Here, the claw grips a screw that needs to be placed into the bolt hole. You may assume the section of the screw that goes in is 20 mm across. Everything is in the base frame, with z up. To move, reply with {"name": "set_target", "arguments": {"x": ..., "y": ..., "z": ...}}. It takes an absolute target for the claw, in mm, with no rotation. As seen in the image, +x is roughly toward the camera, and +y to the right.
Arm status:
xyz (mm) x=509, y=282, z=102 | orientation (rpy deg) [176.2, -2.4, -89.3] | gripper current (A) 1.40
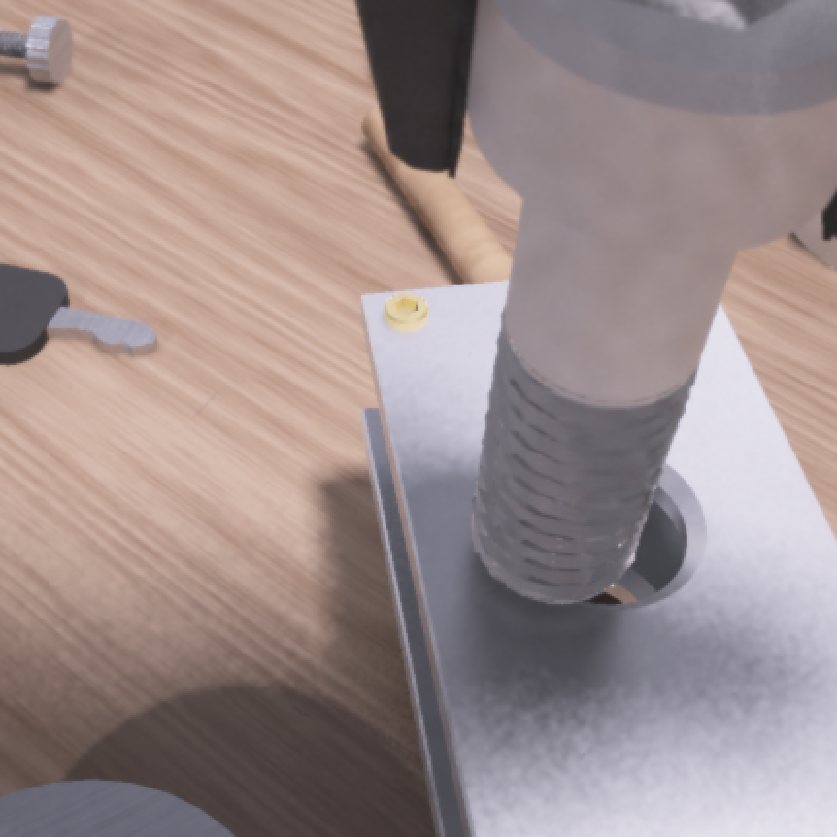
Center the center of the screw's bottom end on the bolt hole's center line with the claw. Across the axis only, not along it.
{"name": "set_target", "arguments": {"x": 504, "y": 288, "z": 102}}
